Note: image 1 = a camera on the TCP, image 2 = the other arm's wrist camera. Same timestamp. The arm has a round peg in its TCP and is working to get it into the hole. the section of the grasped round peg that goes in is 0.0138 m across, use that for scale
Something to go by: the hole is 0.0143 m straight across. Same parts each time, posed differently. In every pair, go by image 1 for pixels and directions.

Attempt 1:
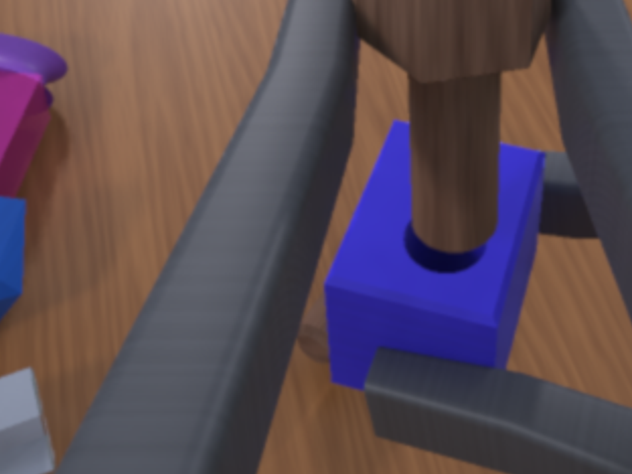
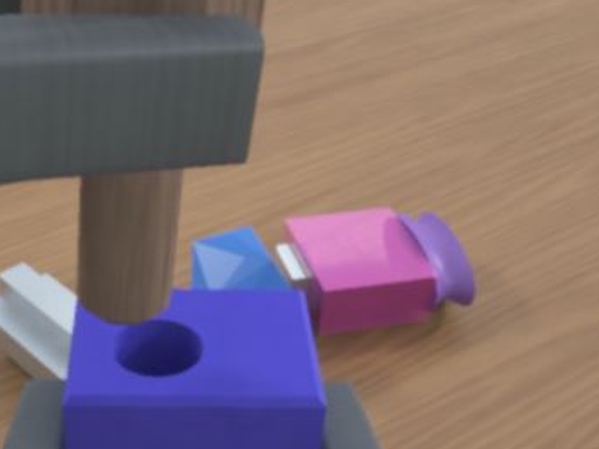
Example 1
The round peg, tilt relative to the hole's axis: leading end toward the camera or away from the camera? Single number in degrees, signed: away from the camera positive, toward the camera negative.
-4.3

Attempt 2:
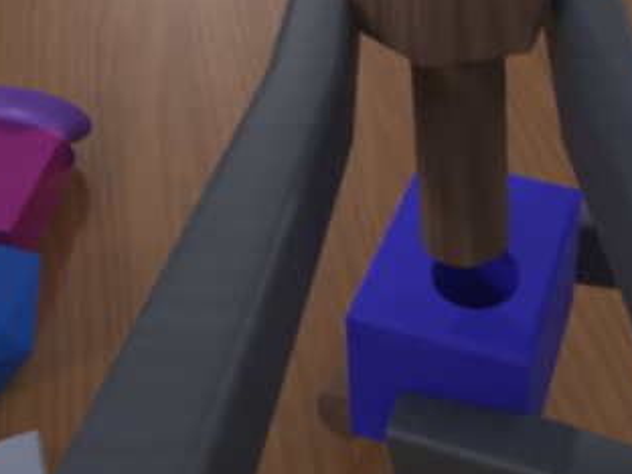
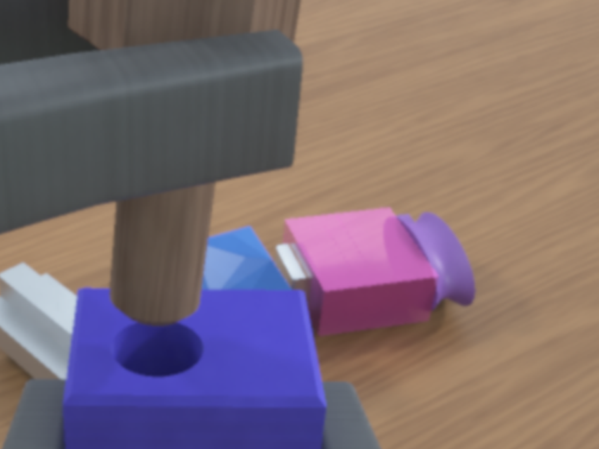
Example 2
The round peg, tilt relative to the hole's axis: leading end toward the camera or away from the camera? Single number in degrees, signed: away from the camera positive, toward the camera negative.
-5.8

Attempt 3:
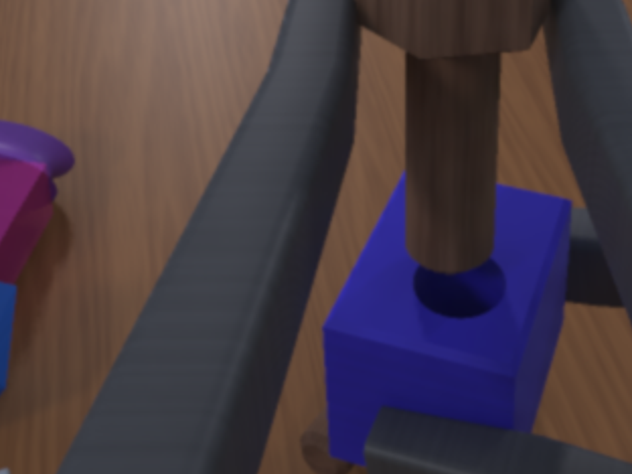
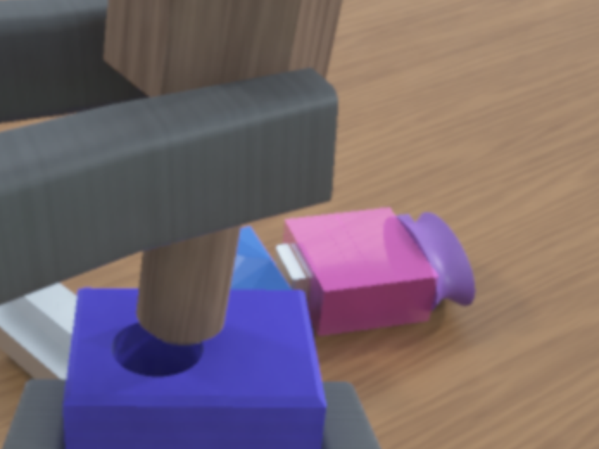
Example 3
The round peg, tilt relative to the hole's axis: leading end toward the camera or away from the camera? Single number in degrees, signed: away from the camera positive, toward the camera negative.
-5.7

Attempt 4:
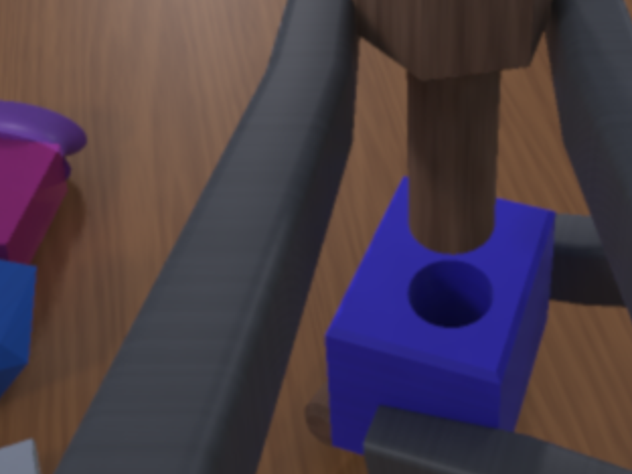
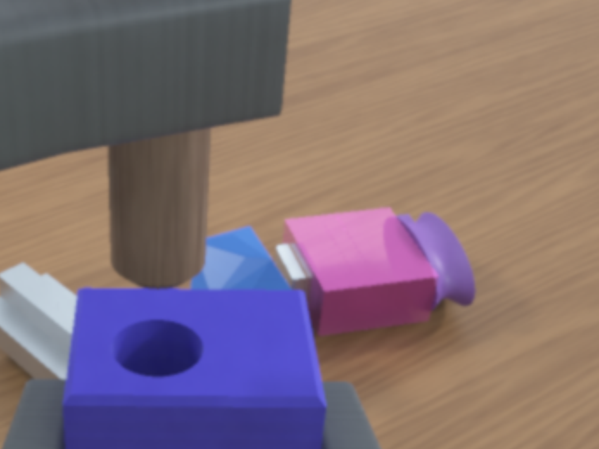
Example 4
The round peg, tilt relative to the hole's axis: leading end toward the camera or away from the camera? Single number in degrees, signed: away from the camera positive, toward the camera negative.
0.0
